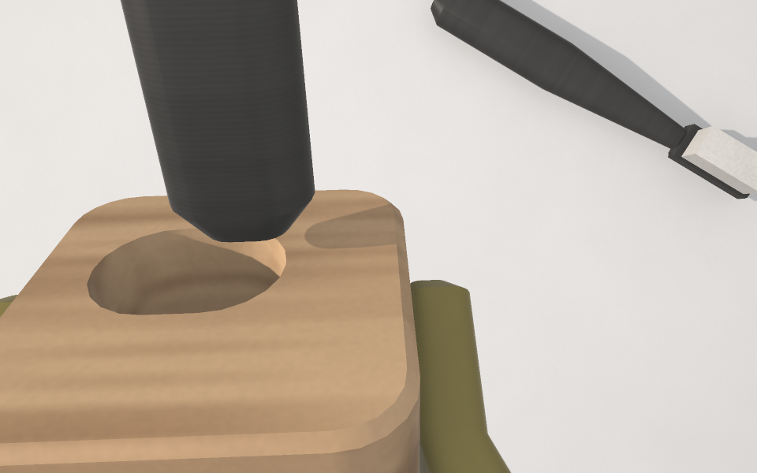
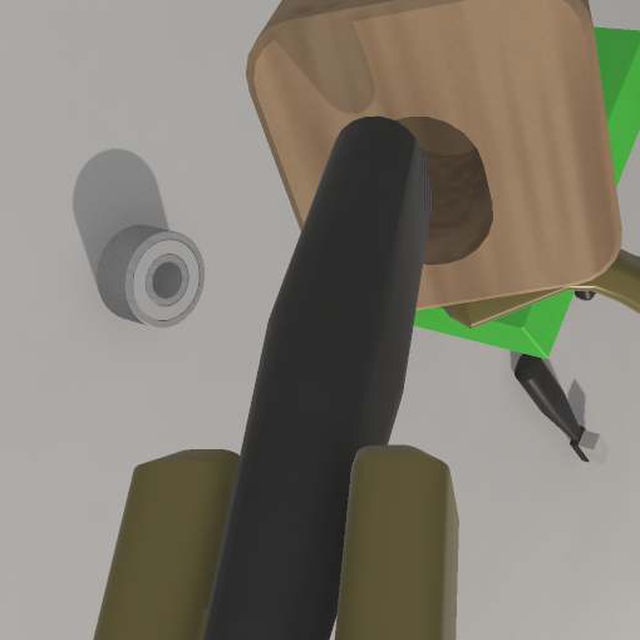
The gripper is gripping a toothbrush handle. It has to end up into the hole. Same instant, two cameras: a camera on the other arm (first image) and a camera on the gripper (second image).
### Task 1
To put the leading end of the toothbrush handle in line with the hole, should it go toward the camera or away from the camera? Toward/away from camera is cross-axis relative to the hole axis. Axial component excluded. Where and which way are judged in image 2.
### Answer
Away

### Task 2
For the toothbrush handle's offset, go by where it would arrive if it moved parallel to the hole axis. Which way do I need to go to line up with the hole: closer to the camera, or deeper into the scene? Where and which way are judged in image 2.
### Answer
Deeper into the scene.

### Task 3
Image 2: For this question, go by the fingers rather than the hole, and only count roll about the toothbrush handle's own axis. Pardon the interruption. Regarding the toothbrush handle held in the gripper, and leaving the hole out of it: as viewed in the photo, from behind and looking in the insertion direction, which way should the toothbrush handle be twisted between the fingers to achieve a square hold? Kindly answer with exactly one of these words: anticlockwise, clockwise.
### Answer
clockwise

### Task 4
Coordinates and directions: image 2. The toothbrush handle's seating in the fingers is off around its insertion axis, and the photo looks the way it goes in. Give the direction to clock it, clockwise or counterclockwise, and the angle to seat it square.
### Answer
clockwise, 9°

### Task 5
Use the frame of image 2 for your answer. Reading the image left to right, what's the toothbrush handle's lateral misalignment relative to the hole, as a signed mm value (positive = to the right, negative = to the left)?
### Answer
-5.5 mm

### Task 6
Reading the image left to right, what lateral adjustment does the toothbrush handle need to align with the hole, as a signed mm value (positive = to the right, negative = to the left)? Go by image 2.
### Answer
+5.5 mm

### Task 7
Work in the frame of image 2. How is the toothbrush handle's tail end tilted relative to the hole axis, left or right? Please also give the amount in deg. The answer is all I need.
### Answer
0°

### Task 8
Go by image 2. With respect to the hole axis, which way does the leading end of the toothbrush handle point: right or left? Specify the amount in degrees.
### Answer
0°

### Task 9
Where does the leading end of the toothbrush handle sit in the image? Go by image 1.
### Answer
x=248, y=226

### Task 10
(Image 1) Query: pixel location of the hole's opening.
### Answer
x=189, y=266

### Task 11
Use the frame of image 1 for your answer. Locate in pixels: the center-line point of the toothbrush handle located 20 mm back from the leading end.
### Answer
x=218, y=42

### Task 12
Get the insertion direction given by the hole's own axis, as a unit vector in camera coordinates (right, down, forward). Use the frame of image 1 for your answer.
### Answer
[0.02, 0.84, 0.54]

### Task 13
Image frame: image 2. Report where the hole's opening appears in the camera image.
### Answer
x=426, y=194

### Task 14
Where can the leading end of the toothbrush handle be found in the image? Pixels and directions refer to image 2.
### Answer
x=387, y=163

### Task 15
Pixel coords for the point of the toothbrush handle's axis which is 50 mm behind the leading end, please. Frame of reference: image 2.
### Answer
x=320, y=425

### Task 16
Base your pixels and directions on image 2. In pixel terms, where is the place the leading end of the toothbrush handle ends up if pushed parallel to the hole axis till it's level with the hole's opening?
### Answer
x=389, y=153

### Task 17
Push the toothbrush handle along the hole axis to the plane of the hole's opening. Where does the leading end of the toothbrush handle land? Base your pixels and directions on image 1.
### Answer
x=252, y=248

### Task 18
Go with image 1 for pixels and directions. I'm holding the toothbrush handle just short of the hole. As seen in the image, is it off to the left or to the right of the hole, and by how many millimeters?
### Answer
To the right, 7.0 mm

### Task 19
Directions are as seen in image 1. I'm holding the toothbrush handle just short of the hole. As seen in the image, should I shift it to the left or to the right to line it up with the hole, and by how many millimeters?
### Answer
To the left, 7.0 mm
